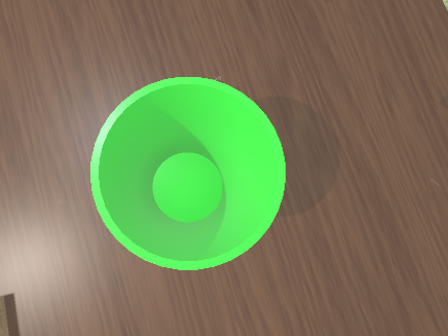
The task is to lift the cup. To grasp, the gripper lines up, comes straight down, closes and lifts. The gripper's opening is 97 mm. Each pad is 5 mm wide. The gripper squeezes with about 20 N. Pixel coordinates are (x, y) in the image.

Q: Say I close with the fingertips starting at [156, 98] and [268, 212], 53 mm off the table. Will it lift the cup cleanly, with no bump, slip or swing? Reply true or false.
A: true
